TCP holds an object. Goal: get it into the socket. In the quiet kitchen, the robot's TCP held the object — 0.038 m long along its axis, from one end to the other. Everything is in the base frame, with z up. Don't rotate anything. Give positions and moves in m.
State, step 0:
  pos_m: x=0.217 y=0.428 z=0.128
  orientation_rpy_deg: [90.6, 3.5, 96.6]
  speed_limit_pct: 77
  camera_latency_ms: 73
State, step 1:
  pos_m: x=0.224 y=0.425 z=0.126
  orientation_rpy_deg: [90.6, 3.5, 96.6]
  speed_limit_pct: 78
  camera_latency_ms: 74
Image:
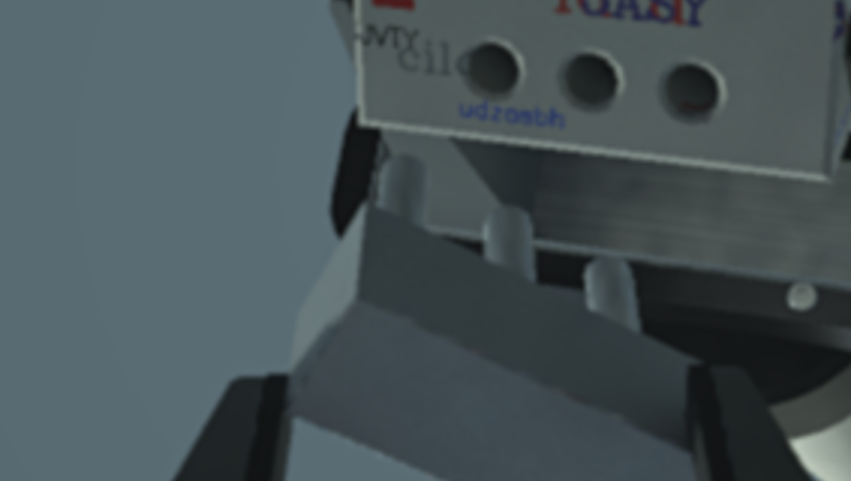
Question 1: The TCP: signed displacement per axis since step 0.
x=0.007 y=-0.003 z=-0.002
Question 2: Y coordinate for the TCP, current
0.425
